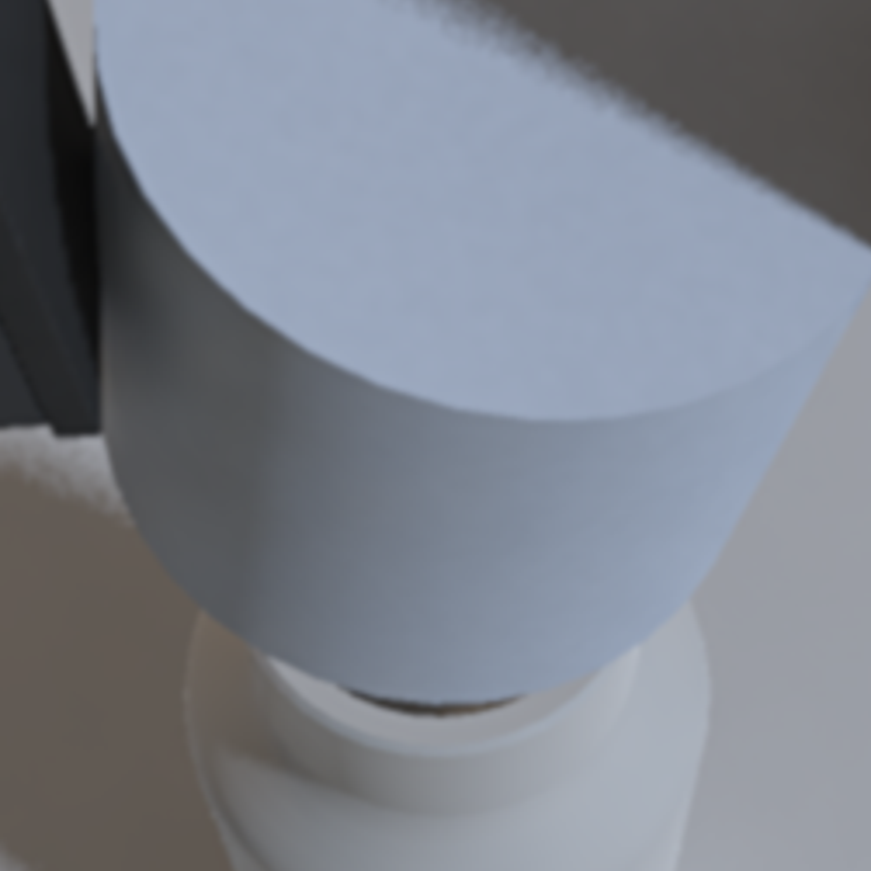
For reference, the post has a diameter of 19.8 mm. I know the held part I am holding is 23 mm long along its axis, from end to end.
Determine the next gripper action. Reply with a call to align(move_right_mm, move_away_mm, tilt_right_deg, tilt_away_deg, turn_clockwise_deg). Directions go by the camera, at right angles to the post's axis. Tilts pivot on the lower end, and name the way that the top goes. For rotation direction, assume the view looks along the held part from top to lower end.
align(0.0, 0.8, -9, 0, 0)
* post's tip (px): (439, 557)
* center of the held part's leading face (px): (430, 403)
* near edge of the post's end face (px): (452, 753)
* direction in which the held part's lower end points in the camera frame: [-0.19, 0.31, 0.93]
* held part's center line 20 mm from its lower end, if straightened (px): (410, 104)
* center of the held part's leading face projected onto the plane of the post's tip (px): (440, 573)
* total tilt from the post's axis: 9.0°
